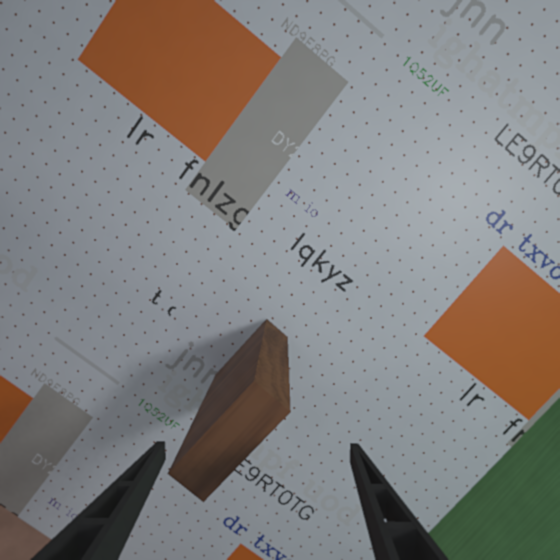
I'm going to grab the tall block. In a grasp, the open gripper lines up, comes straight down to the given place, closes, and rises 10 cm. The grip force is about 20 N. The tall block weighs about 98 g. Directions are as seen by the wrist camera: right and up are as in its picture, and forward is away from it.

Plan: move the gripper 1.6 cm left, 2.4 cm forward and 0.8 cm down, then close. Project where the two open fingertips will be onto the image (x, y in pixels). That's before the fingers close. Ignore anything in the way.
[148, 442] and [304, 444]

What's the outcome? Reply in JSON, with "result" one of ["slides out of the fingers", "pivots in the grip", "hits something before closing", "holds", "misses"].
{"result": "misses"}

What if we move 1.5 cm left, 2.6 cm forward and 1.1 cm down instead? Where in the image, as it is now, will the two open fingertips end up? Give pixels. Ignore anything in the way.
[152, 447] and [307, 448]

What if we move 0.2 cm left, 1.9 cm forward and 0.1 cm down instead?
[174, 431] and [335, 433]
